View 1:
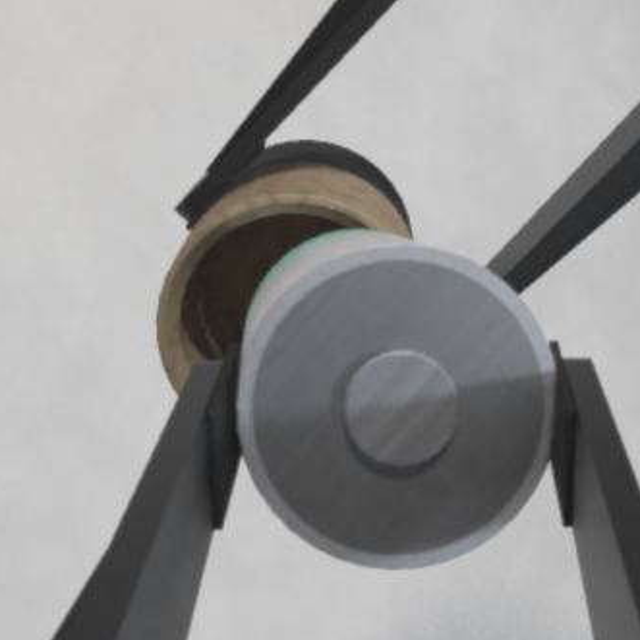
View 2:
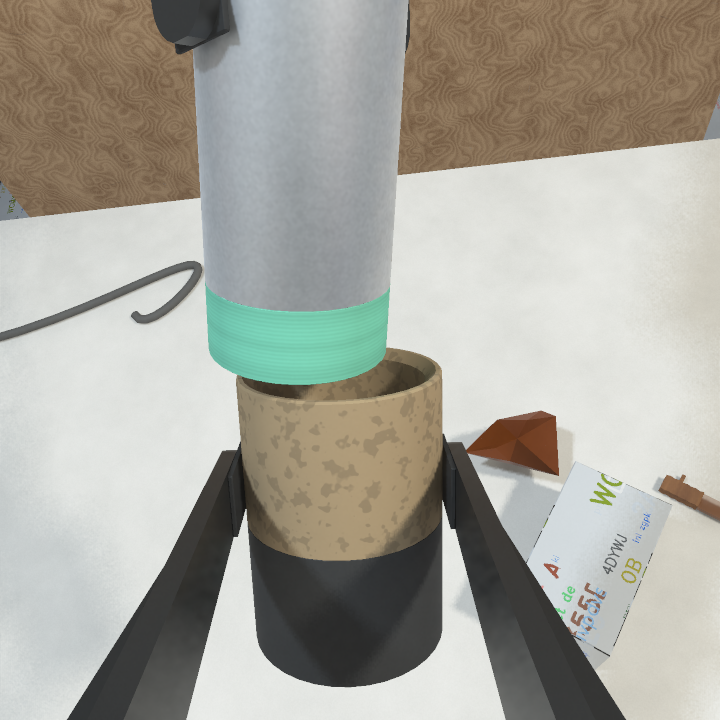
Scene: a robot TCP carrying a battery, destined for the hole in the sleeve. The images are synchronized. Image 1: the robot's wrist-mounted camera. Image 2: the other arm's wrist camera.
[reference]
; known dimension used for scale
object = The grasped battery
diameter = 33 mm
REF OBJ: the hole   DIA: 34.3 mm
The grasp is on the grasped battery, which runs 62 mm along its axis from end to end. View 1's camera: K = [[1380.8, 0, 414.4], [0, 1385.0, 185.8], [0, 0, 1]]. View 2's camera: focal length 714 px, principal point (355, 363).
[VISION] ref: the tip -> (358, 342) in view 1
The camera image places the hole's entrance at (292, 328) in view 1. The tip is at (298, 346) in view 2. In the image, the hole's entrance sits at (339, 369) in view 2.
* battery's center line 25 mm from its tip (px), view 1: (371, 363)
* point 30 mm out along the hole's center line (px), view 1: (282, 392)
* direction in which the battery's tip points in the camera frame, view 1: [-0.11, 0.01, 0.99]
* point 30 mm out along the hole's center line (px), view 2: (332, 216)
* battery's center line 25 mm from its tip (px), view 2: (299, 214)
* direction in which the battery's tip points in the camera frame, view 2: [-0.04, 0.90, 0.43]
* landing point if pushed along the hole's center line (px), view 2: (300, 380)
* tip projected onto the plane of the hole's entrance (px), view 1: (358, 330)
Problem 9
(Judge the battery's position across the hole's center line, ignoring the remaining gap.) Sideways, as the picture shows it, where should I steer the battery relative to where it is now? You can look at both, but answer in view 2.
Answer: Further right
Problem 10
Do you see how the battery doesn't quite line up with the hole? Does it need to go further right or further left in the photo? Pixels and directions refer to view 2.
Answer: It needs to go further right.
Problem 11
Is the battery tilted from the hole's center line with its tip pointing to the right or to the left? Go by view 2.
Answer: left
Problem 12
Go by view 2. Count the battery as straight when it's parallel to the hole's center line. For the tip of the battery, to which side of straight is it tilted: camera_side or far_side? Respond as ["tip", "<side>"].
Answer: ["tip", "far_side"]
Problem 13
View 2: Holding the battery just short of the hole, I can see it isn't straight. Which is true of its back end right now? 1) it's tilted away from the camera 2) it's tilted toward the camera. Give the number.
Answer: 2
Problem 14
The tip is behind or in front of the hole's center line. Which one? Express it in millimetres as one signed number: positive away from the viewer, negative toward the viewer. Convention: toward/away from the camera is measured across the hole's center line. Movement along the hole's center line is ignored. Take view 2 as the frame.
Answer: -6.1
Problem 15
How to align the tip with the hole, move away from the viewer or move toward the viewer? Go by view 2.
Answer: away
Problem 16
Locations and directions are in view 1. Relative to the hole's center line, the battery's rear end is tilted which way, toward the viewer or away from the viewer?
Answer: toward
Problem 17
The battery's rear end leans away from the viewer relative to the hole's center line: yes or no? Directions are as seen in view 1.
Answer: no
